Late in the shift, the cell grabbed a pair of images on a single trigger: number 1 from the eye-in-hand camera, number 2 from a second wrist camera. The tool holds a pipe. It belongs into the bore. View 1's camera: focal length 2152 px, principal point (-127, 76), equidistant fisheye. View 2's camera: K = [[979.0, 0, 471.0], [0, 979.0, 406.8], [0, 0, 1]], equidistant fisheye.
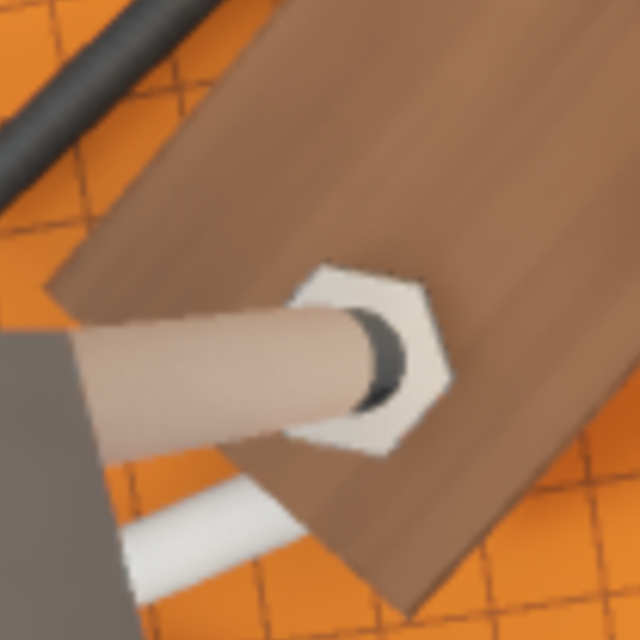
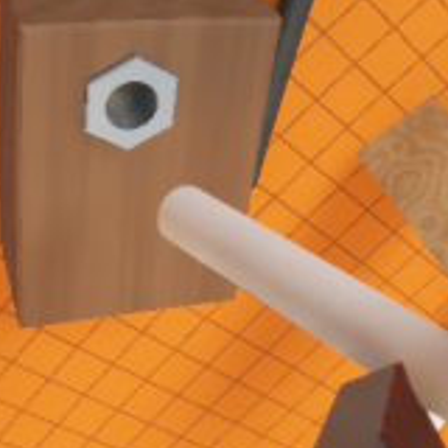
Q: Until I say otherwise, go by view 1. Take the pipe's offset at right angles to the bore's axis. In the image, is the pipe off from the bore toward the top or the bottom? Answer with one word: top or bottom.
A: top
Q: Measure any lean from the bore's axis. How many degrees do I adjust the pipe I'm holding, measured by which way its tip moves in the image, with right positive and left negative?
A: -20°
